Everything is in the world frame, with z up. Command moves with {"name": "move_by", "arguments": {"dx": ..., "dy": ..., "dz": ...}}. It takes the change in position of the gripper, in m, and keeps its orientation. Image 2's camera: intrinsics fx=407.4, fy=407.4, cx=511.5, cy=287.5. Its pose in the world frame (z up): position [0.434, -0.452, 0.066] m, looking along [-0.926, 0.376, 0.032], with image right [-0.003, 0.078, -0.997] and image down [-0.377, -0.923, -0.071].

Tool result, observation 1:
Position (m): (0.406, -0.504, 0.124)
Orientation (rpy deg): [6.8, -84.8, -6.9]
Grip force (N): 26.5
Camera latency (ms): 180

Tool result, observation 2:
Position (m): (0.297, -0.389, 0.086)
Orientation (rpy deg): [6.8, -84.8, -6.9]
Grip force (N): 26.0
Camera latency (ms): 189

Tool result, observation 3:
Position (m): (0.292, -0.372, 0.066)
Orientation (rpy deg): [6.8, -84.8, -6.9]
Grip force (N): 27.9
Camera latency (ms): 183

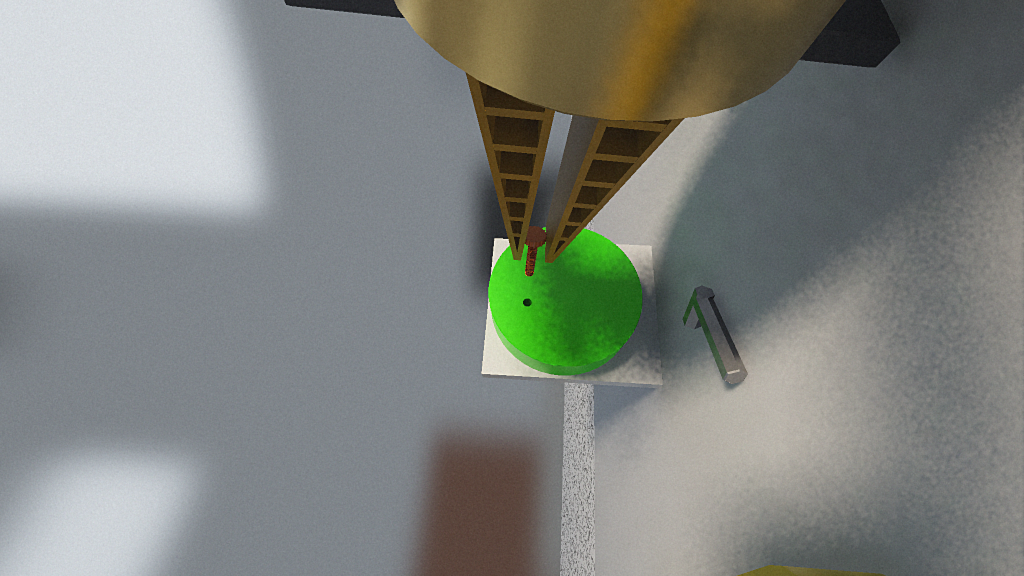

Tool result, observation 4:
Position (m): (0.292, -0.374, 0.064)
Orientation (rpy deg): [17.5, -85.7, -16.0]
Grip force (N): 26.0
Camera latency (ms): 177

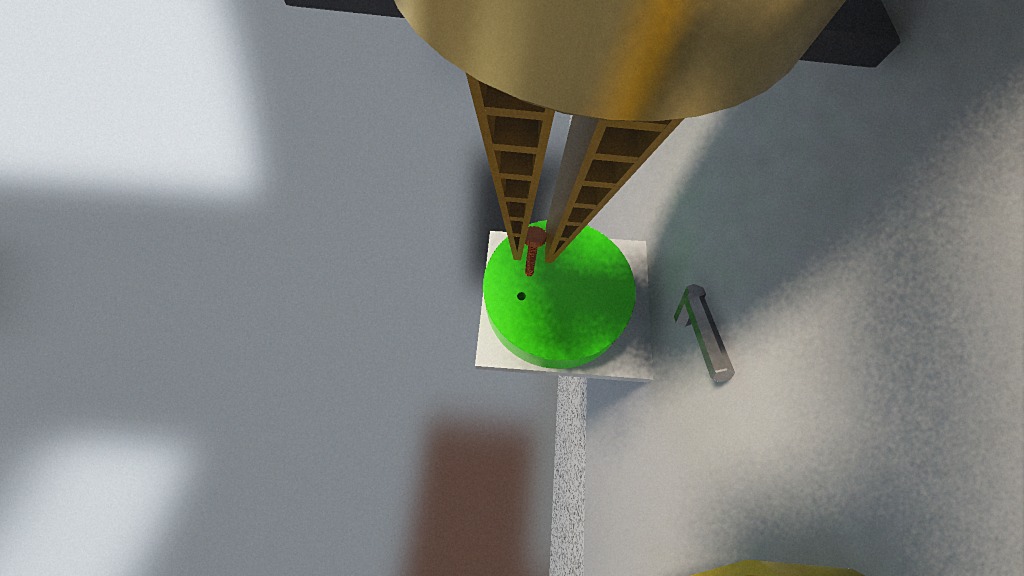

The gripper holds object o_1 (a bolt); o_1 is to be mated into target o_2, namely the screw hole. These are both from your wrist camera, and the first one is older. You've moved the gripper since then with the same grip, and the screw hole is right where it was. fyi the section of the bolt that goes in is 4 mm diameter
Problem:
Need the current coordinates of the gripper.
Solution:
(0.292, -0.374, 0.064)

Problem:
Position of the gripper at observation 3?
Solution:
(0.292, -0.372, 0.066)
